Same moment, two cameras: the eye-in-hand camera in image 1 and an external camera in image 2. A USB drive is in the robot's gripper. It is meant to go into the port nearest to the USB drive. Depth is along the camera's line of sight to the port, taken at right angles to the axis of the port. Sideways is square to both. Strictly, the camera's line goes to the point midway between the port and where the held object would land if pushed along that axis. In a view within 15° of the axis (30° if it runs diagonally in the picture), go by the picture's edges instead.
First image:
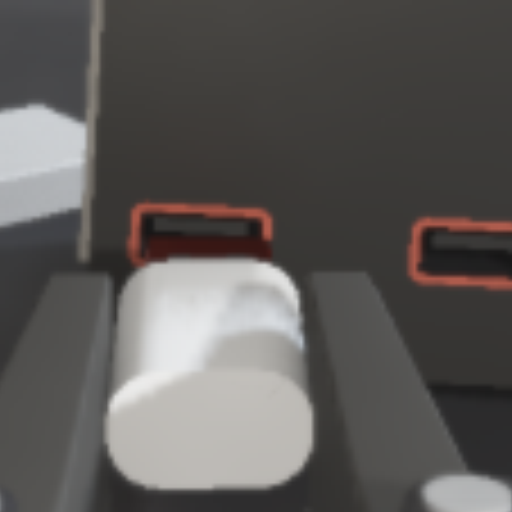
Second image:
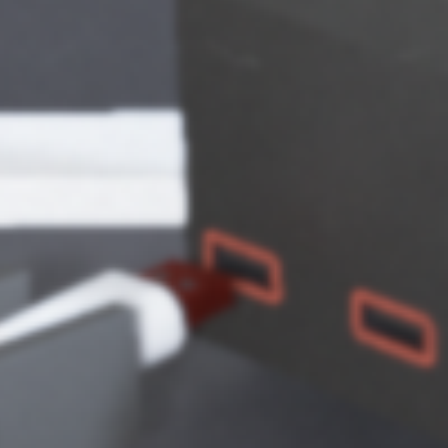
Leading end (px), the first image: (208, 258)
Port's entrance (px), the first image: (200, 238)
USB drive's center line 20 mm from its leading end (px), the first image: (209, 349)
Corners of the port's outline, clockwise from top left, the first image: (140, 210), (263, 217), (260, 265), (137, 259)
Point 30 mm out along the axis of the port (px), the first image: (200, 372)
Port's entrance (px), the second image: (242, 266)
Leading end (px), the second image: (204, 281)
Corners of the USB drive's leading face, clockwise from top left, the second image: (172, 256), (233, 275), (236, 306), (175, 286)
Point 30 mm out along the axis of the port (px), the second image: (85, 343)
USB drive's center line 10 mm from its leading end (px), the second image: (152, 306)
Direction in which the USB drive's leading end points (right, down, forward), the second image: [0.68, -0.23, 0.70]
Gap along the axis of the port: 8.0 mm
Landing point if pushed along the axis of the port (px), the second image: (245, 260)
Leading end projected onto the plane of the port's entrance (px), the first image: (208, 228)

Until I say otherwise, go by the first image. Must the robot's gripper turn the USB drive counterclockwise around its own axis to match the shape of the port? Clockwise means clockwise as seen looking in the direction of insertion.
No

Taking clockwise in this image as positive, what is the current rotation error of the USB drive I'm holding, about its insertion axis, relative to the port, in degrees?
-4°

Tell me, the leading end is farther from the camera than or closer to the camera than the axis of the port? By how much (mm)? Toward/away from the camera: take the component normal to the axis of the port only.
1.1 mm closer

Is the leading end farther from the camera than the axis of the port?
No

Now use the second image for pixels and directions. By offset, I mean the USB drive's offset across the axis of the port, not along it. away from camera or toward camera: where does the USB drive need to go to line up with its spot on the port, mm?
away from camera, 1.2 mm

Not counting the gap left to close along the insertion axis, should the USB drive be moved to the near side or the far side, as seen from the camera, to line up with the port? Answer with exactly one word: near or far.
far
